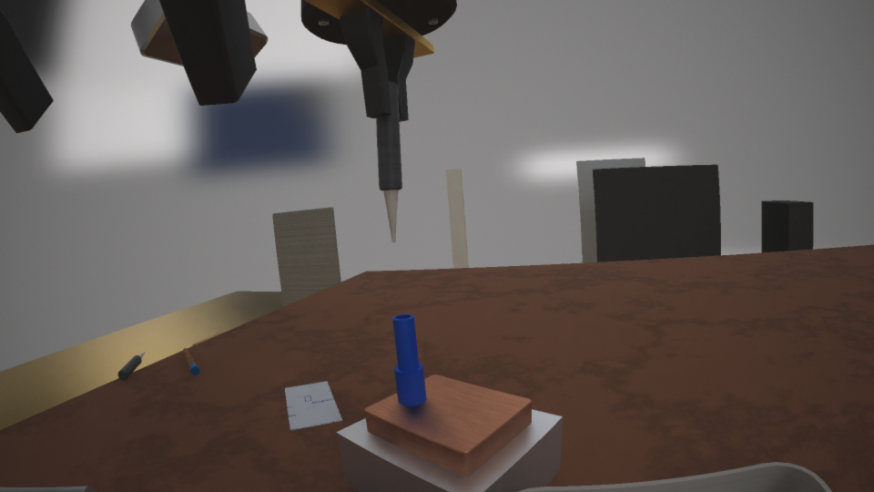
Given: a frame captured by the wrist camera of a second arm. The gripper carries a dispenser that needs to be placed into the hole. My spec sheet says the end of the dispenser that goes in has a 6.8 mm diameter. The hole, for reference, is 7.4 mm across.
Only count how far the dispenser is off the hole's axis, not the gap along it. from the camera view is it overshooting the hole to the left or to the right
to the left
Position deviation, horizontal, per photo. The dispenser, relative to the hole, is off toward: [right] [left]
Left
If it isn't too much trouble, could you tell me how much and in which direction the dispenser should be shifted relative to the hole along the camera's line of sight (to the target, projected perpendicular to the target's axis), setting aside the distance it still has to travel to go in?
7 mm toward the camera
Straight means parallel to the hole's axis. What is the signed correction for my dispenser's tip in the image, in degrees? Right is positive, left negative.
1.8°
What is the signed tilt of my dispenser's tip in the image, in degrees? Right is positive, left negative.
-1.8°
